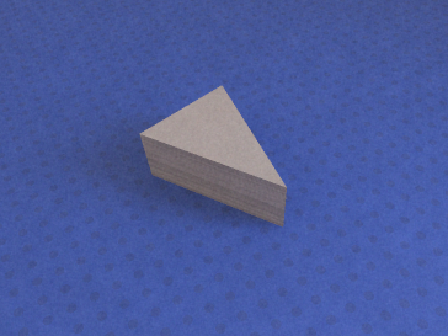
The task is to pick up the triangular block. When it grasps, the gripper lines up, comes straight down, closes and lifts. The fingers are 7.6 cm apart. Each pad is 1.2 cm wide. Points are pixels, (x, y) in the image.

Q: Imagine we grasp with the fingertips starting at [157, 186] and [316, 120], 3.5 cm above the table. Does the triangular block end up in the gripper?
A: No
